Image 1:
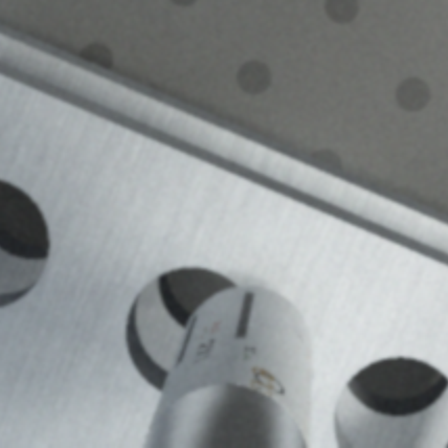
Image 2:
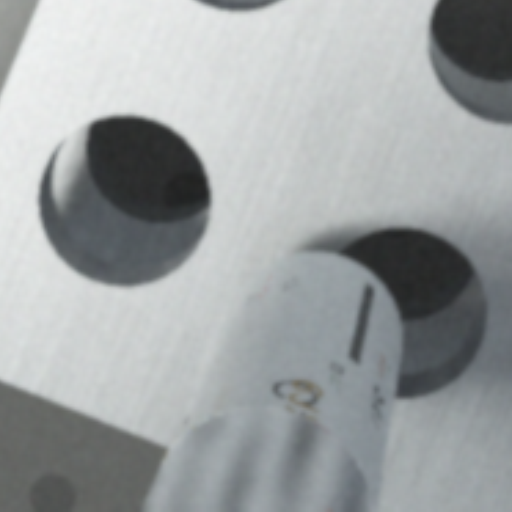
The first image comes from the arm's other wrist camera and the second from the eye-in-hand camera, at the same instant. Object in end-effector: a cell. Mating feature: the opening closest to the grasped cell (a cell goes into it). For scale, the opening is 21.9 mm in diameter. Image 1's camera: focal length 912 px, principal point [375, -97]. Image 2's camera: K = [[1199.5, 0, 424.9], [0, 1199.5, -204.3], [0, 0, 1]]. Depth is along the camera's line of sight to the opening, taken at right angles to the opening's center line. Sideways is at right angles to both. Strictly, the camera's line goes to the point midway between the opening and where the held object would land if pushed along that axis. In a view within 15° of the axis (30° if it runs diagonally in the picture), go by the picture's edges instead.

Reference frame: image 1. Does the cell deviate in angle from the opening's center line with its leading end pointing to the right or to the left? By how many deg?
3° left
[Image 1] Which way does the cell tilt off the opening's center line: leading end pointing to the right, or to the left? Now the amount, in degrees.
3° left
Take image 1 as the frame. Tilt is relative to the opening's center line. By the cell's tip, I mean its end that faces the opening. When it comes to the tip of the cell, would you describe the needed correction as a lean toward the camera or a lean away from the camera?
Toward
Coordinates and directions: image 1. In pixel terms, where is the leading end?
[246, 352]
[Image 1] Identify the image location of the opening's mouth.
[191, 333]
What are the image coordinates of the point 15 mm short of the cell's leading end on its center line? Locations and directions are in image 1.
[238, 398]
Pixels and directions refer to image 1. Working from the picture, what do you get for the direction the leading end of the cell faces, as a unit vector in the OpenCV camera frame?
[-0.06, 0.06, 1.00]
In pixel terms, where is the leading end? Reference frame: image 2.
[316, 334]
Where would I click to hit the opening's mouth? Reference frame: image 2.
[400, 313]
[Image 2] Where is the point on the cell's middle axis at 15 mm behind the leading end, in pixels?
[295, 404]
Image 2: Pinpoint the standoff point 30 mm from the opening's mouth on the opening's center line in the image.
[396, 445]
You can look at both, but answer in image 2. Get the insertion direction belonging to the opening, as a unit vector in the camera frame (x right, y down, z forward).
[-0.01, -0.01, 1.00]
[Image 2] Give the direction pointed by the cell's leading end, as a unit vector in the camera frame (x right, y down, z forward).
[0.06, -0.06, 1.00]
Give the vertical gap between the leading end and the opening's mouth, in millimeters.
6.1
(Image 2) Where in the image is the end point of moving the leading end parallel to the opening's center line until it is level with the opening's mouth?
[320, 312]
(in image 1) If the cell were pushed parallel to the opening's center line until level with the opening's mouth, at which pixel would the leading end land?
[252, 334]
